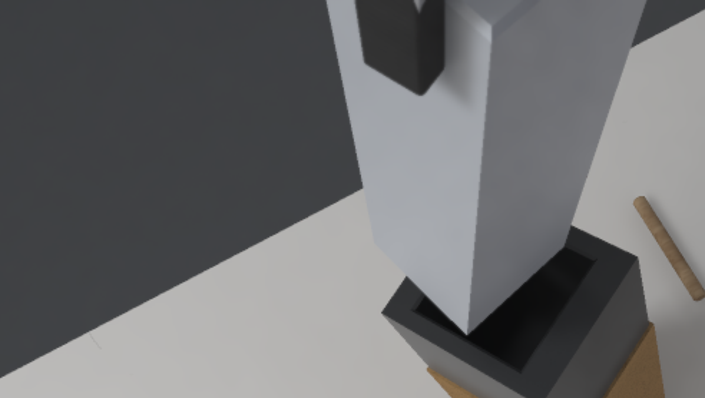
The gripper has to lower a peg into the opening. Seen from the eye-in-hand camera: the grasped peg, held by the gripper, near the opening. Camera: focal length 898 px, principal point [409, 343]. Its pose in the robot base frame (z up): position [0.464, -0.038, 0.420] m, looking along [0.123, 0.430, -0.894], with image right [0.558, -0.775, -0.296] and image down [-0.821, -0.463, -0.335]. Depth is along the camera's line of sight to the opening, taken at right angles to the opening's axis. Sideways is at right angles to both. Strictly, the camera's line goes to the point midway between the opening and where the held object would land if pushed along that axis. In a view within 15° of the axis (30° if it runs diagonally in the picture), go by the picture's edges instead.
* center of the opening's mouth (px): [501, 284]
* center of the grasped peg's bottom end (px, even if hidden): [468, 246]
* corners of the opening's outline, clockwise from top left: [484, 206], [593, 259], [520, 369], [414, 308]
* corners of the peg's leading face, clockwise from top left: [380, 244], [469, 166], [557, 248], [466, 330]
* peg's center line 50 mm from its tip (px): [473, 168]
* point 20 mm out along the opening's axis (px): [487, 257]
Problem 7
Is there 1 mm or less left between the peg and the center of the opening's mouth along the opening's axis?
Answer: no
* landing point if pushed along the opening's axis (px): [480, 267]
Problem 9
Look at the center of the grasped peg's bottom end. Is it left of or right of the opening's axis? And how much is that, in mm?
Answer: left, 3.4 mm
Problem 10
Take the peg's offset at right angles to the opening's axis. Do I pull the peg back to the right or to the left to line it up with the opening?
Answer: right
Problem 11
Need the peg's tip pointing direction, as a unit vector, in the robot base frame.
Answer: [-0.09, 0.26, -0.96]
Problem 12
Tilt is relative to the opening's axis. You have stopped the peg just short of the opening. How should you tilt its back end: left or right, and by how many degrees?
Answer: Left, 11.9°
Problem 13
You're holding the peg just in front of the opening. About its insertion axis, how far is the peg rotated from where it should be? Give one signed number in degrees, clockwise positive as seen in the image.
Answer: +12.0°
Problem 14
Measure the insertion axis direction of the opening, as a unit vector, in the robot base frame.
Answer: [0.00, 0.00, -1.00]
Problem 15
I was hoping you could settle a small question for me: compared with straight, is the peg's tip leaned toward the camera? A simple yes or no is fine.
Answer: No
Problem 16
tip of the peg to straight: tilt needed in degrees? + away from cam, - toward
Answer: -10.4°
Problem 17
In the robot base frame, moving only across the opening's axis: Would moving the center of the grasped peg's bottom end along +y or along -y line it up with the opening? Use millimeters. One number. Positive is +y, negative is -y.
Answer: -9.2
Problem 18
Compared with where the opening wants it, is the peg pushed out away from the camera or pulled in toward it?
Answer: Pushed out
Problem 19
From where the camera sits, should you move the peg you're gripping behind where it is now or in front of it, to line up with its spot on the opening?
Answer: In front
